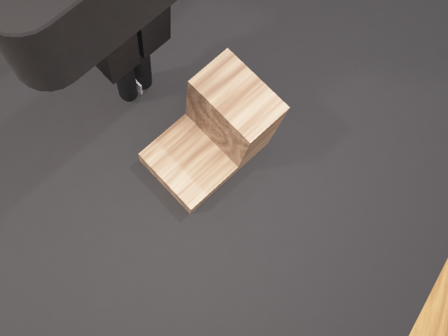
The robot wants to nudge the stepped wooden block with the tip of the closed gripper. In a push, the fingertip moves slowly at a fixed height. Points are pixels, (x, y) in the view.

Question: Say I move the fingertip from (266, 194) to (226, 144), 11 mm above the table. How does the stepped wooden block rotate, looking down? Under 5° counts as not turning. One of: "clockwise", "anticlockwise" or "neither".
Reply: neither
